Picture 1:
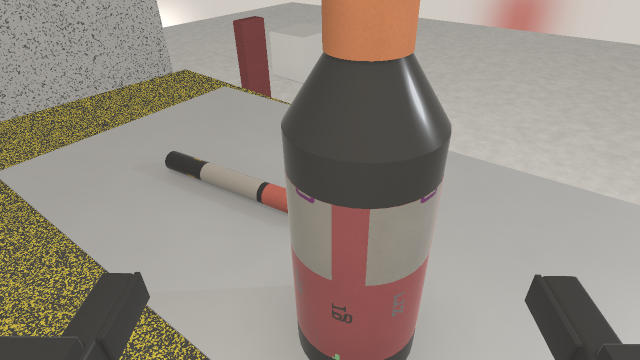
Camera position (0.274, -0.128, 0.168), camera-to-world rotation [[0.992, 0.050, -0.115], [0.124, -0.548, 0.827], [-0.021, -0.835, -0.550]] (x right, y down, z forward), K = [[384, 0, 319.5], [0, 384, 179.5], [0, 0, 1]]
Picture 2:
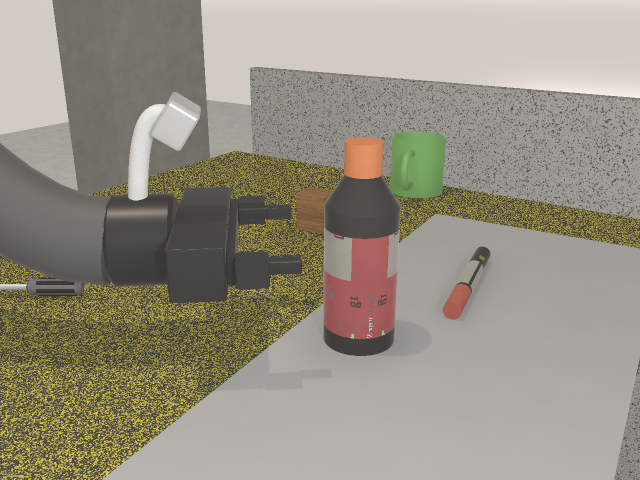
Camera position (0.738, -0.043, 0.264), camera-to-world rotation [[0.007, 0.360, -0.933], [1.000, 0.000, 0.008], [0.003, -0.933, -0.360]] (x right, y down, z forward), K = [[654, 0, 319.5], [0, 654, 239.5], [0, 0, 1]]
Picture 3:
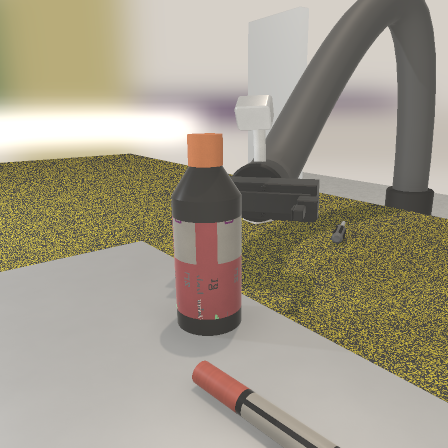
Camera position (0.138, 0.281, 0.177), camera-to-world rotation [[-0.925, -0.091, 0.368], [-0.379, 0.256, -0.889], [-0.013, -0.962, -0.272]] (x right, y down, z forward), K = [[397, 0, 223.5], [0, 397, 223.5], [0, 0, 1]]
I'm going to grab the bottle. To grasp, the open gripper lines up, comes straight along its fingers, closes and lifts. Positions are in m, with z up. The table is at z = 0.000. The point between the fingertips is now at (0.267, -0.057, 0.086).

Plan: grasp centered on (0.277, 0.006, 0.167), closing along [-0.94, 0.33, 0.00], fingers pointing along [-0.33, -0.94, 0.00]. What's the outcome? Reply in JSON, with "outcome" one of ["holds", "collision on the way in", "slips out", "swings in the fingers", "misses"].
{"outcome": "misses"}
